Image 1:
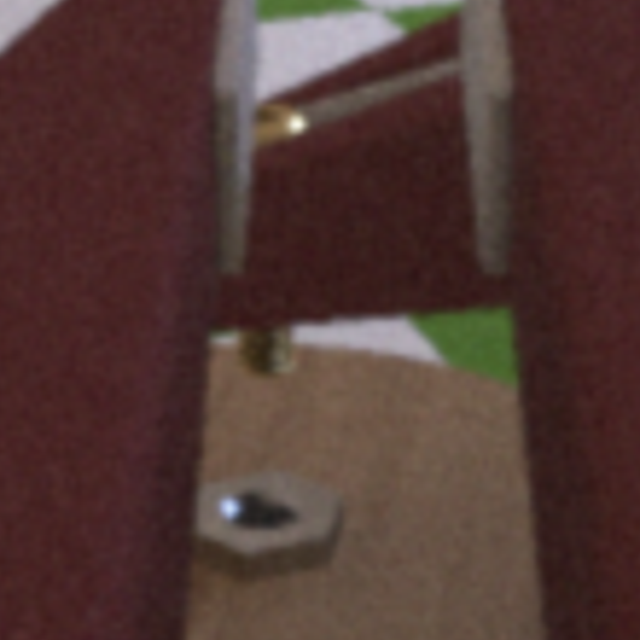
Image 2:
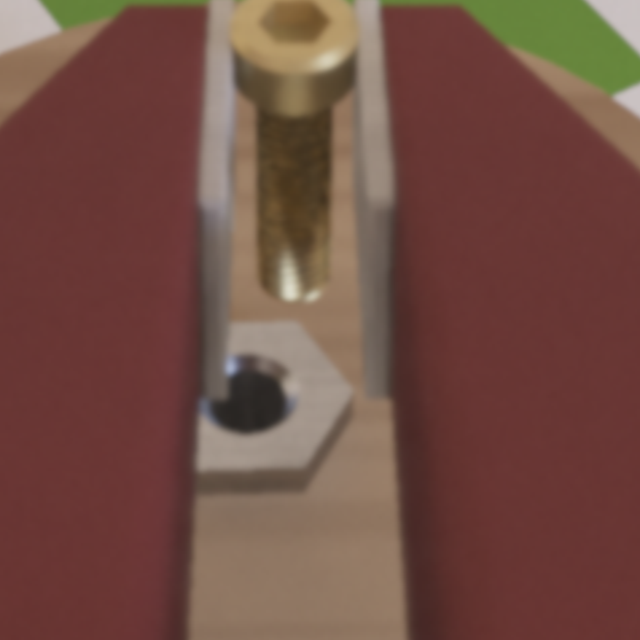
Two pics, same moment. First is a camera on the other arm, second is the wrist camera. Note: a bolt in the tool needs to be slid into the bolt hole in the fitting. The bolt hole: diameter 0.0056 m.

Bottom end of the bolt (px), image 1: [265, 366]
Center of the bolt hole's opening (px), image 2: [247, 393]
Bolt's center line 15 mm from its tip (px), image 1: [260, 205]
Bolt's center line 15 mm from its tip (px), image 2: [294, 115]
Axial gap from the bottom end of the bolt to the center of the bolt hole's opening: 0.0121 m
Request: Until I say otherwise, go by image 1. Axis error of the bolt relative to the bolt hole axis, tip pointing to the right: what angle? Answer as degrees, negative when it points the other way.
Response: 0.0
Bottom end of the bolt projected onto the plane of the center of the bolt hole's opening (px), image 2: [292, 391]
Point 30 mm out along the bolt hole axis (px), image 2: [242, 84]
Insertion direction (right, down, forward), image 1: [0.02, 0.96, 0.28]
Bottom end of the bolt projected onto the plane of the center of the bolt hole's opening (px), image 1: [270, 492]
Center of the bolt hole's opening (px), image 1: [263, 509]
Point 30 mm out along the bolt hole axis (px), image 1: [252, 186]
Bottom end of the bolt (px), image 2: [293, 276]
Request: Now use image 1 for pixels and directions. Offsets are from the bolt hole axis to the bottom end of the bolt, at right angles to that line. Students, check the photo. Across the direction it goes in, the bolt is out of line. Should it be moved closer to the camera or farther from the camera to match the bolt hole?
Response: Closer
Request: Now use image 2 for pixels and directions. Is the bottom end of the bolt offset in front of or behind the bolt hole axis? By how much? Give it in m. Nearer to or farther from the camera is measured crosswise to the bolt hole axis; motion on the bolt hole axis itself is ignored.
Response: 0.0002 m behind
